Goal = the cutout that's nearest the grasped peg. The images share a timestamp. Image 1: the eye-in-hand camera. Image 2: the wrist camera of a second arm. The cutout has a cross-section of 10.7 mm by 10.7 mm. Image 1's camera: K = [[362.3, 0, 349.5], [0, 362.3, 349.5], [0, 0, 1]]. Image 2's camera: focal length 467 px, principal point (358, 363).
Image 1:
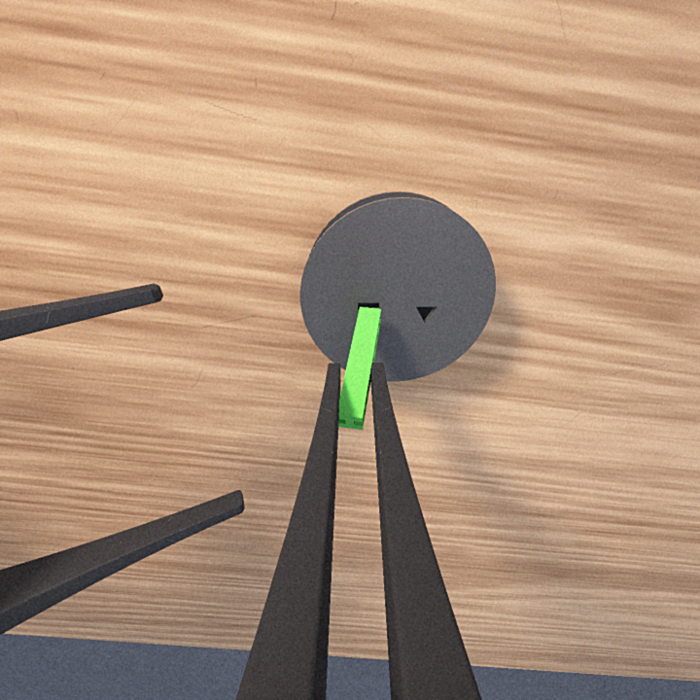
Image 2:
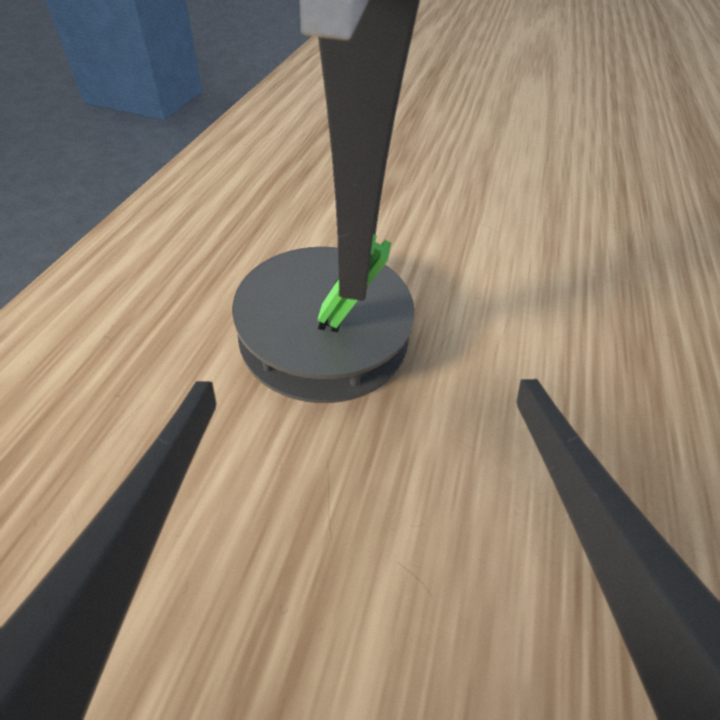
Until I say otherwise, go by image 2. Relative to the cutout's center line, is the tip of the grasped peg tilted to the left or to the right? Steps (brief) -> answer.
Tip at (329, 316)
50 mm back along its center line: (369, 259)
If it were straight, that would be at (330, 232)
The difference has a component of 38.9 px to the right
At about 2.39 px/mm, that's 38.9 / 2.39 = 16.3 mm
Its rear end leans asin(16.3 / 50) = 19° that way, so its tip points to the left
So: left
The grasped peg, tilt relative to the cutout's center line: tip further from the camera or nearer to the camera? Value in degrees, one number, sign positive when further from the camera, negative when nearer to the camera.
14
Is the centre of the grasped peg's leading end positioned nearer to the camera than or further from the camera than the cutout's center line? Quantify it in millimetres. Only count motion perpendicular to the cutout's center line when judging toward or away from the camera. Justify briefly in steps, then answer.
Image 2: tip at (329, 316), cutout at (329, 323)
Image 1: tip at (370, 315), cutout at (368, 312)
Let g be the gap along the axis, d the offset away from image 2's camera, and s the offset to the right in image 2
s ≈ -0.4 mm
In image 2 it looks 3.7 mm out along the axis: 0.69 g + 0.73 d = 3.7
In image 1 it looks 0.7 mm across the axis (right is positive): 1.0 d + 0.09 s = 0.7
Solving: g = 4.6 mm, d = 0.7 mm
So: 0.7 mm further
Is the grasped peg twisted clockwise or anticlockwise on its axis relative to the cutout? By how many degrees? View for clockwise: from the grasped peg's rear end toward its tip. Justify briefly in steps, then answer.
Across its tip, its midline runs from (319, 312) to (338, 319)
Matched to the cutout, that would run from (320, 312) to (338, 319)
So it's rolled about 1° anticlockwise
So: 1° anticlockwise
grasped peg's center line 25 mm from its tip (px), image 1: (362, 355)
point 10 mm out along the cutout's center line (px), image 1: (369, 321)
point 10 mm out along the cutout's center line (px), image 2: (330, 309)
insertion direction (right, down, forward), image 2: [-0.06, 0.62, 0.78]
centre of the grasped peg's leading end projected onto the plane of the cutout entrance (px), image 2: (329, 322)
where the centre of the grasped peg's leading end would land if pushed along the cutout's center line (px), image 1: (369, 311)
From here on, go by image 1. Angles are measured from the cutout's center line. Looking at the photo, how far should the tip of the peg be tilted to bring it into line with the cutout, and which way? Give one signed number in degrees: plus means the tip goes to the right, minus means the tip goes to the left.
-12°
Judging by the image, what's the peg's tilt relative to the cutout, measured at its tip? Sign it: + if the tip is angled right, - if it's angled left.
12°
